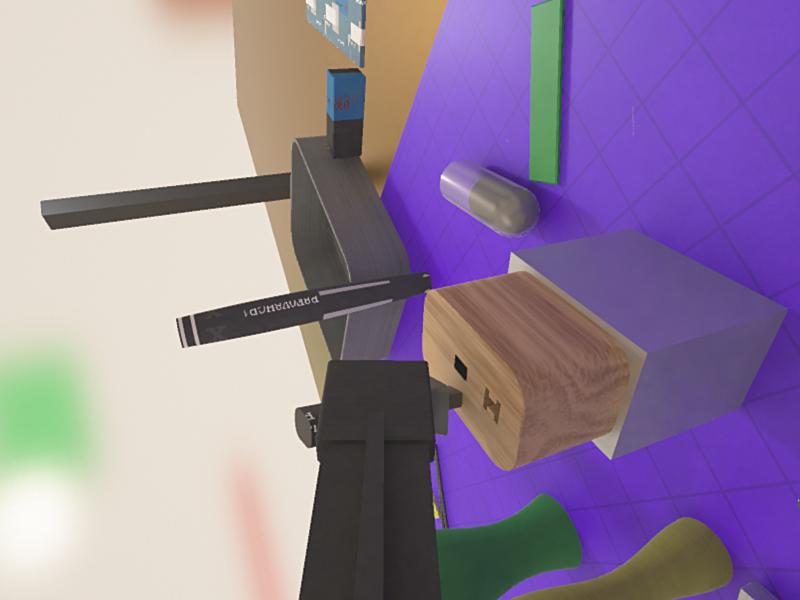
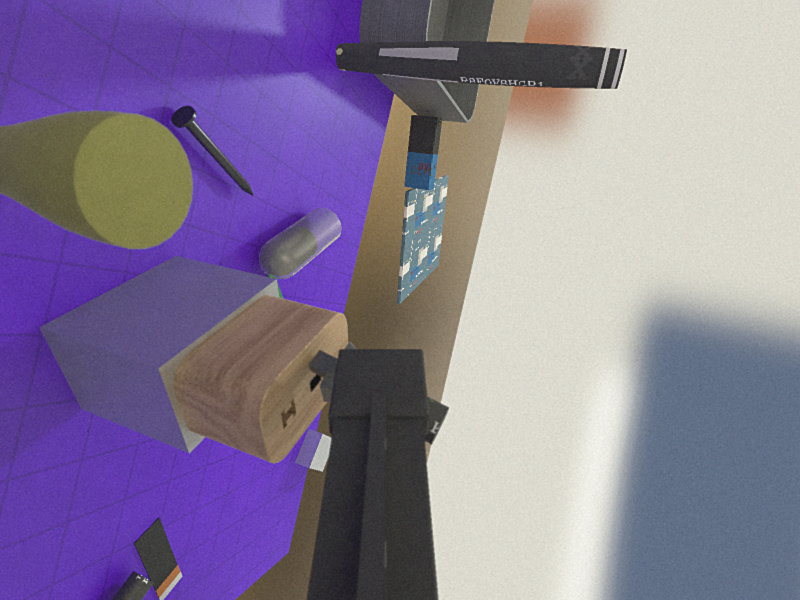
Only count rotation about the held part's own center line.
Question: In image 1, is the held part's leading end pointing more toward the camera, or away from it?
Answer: away

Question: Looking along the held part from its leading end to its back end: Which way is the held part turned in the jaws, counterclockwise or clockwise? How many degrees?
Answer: clockwise, 19 degrees
